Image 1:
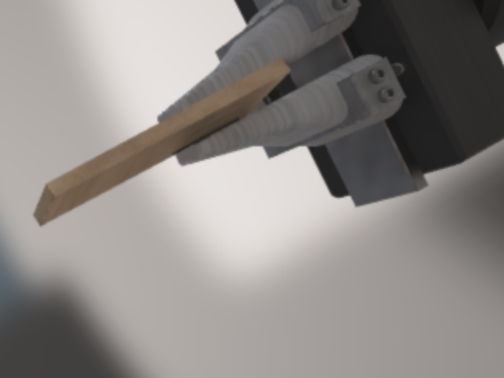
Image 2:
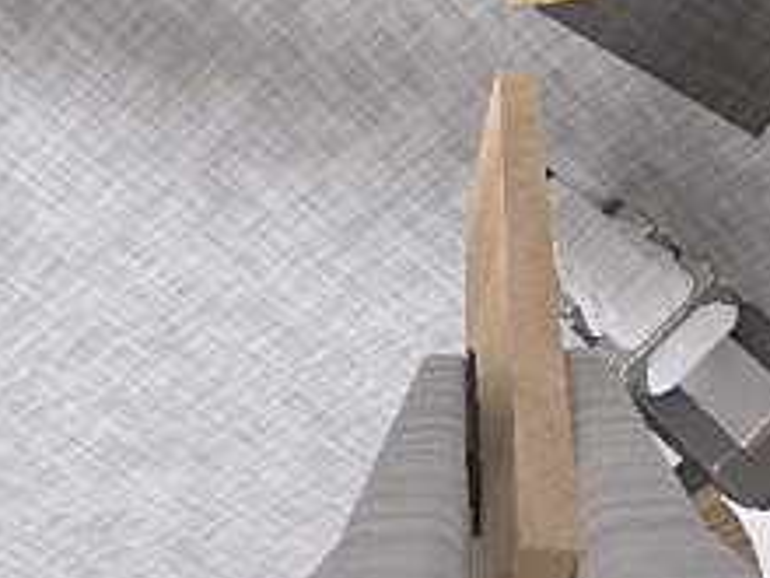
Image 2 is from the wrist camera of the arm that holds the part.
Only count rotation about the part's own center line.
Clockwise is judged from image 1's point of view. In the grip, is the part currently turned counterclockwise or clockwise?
counterclockwise
